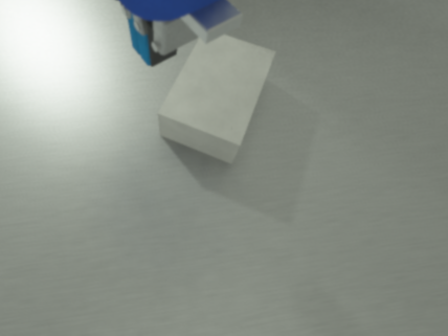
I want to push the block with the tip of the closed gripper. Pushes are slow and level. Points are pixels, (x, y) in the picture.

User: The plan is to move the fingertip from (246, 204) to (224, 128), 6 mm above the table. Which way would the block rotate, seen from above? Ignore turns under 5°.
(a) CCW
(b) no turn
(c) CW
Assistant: b
